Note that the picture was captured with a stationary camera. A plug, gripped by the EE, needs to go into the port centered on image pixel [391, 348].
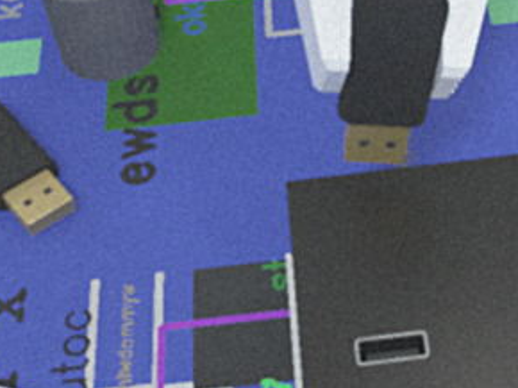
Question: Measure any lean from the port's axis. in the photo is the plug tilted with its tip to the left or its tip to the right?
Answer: left
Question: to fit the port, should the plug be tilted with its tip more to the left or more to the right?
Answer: right
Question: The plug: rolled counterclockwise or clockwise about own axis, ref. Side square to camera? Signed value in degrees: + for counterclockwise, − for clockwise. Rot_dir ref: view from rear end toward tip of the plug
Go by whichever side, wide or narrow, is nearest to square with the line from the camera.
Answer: 11
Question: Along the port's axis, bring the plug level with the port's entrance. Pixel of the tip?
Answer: (375, 178)
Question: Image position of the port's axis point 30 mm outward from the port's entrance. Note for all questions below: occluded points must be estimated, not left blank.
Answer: (382, 247)
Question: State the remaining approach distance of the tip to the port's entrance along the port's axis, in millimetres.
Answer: 7.0 mm
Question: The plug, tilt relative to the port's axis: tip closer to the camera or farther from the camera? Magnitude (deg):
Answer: 1° closer
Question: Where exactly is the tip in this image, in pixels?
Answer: (373, 155)
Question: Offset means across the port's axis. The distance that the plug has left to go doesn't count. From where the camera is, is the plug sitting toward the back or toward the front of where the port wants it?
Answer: back
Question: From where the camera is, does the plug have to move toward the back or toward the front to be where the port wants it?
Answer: front
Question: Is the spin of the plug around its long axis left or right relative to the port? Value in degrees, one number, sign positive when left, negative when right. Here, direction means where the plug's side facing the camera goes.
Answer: 3
